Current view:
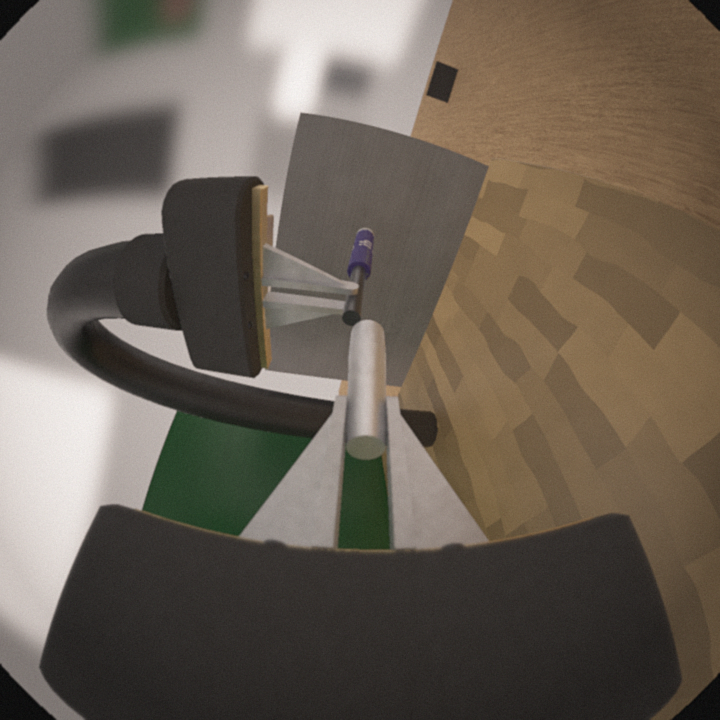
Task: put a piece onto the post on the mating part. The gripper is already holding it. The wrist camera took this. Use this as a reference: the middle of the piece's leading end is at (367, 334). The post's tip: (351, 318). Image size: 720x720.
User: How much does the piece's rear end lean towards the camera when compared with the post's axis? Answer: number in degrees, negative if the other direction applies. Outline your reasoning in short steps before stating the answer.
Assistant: If it were straight, the piece would be seen about 36° from end-on
It's seen about 29° from end-on
Its rear end leans 36 - 29 = 7° closer to the camera, so its leading end points farther from the camera
So: 7

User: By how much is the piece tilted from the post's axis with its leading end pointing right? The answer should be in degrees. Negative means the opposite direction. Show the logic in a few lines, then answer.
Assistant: Leading end at (367, 334)
50 mm back along its center line: (366, 396)
If it were straight, that would be at (362, 406)
The difference has a component of 2.8 px right
At about 2.51 px/mm, that's 2.8 / 2.51 = 1.1 mm
Its rear end leans asin(1.1 / 50) = 1° that way, so its leading end points left
So: -1

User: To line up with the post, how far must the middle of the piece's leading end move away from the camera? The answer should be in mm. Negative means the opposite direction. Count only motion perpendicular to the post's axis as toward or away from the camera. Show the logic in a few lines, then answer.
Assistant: Leading end at (367, 334), post at (351, 318)
Gap along the axis ≈ 12.4 mm
Pushed straight on, it lands at (368, 321)
Its miss has a component of 1.5 px farther from the camera
Scale that way ≈ 1.48 px/mm
Offset = 1.5 / 1.48 = 1.0 mm
So: -1.0

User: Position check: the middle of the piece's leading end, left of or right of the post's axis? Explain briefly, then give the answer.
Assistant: Leading end at (367, 334), post at (351, 318)
Gap along the axis ≈ 12.4 mm
Pushed straight on, it lands at (368, 321)
Its miss has a component of 17.7 px right
Scale that way ≈ 1.77 px/mm
Offset = 17.7 / 1.77 = 10.0 mm
So: Right
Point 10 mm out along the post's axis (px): (349, 328)
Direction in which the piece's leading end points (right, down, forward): [0.02, -0.54, 0.84]
